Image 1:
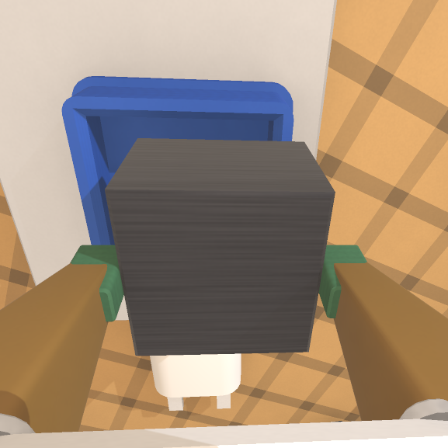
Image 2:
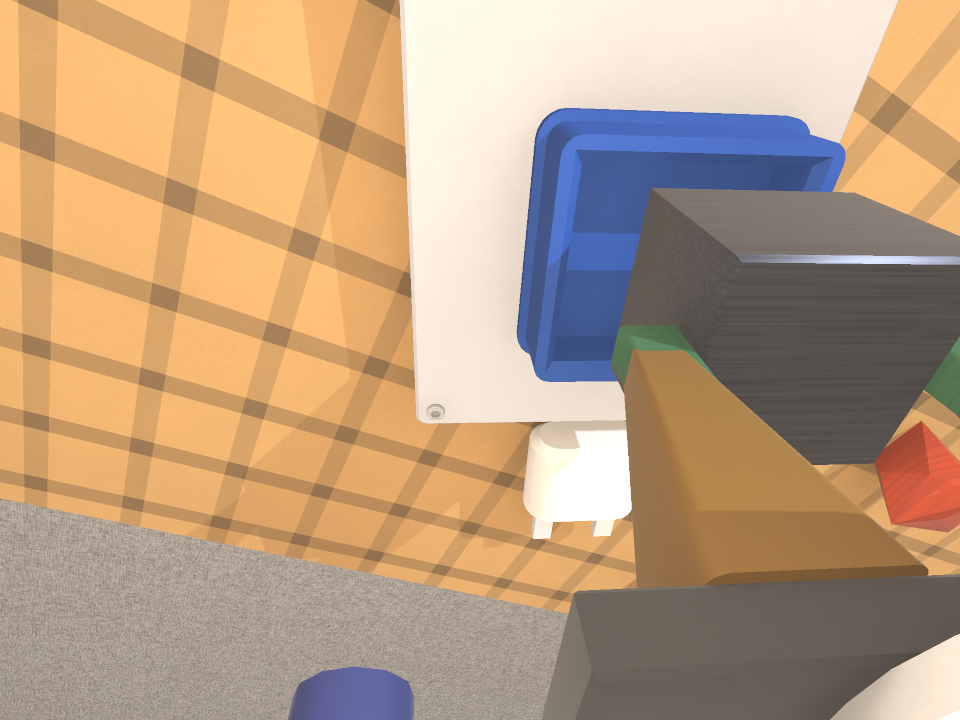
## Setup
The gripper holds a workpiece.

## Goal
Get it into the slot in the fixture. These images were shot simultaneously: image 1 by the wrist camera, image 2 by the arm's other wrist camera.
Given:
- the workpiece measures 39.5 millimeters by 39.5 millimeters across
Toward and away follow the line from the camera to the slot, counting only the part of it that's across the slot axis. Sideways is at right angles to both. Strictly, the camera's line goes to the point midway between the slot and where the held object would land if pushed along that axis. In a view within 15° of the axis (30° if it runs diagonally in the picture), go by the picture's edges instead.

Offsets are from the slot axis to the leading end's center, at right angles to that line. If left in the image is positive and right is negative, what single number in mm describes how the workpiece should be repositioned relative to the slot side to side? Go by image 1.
+9.8 mm
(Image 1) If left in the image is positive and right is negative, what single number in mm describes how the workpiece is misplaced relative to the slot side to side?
-9.8 mm
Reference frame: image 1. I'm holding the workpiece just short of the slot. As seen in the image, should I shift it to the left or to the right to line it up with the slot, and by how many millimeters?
To the left, 9.8 mm
